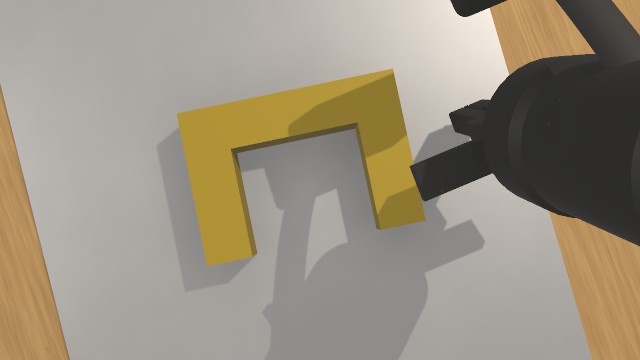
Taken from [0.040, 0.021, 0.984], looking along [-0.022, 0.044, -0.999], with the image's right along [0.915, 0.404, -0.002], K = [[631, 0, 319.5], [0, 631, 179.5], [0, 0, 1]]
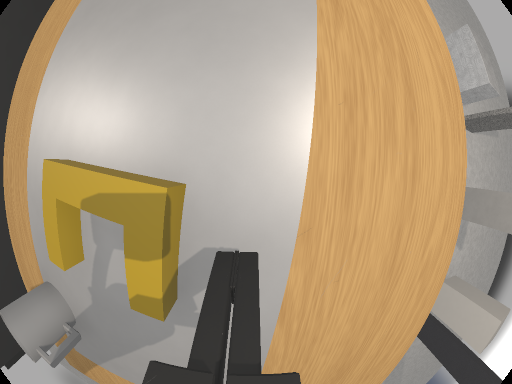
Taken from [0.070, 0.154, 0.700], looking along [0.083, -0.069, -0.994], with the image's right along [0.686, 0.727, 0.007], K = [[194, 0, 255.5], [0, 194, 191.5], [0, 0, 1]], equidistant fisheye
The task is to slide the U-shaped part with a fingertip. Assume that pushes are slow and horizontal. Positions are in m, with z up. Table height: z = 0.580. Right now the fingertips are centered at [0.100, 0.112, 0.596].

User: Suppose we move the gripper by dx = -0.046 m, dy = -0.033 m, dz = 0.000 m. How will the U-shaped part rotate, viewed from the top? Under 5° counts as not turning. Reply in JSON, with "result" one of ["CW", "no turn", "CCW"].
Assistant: {"result": "no turn"}

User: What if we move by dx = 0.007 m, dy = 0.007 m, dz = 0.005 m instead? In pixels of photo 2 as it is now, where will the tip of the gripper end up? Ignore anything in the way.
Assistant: [254, 263]

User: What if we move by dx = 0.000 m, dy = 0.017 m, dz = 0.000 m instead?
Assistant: [258, 240]
